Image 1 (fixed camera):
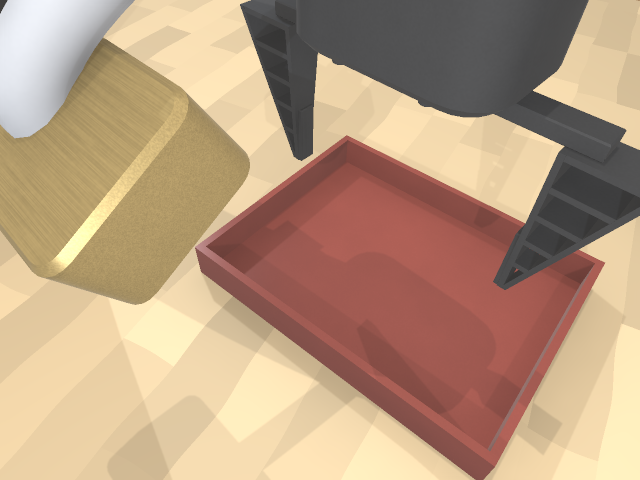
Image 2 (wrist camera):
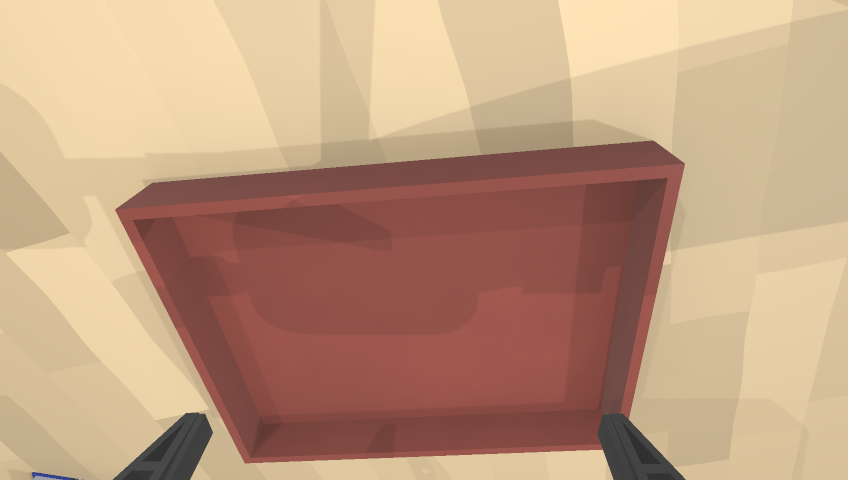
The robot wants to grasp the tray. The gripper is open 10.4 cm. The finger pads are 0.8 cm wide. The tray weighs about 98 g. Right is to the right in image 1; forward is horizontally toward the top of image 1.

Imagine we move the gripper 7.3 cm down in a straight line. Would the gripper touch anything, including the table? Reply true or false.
true
